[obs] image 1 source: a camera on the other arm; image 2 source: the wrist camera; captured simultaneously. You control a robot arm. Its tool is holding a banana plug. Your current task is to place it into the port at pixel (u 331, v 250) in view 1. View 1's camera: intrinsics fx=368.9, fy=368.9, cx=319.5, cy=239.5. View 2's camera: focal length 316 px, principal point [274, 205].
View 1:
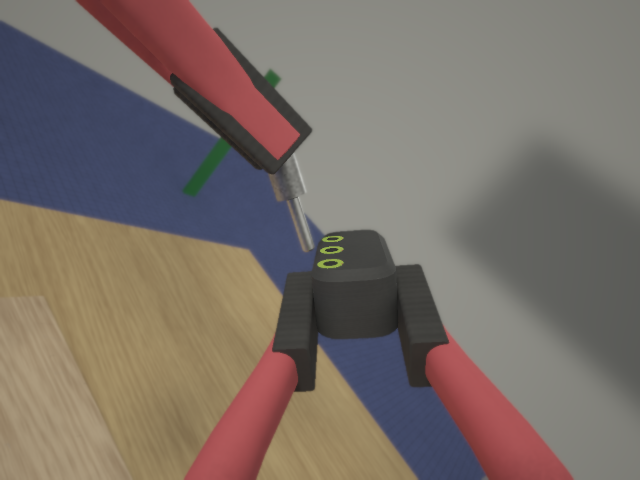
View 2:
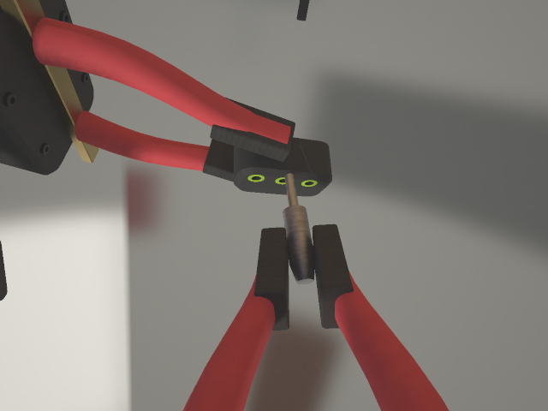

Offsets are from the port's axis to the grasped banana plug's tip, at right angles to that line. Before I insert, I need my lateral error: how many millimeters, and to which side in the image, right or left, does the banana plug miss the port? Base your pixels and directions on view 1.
7.1 mm, left
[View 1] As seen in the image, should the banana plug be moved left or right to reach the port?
Right
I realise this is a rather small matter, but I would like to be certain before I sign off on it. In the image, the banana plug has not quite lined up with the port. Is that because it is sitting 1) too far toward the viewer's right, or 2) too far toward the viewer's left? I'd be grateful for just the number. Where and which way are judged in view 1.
2
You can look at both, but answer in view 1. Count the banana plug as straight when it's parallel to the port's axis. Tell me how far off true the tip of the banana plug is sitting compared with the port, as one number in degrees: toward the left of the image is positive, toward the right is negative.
-11°
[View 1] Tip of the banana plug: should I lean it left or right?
Left.
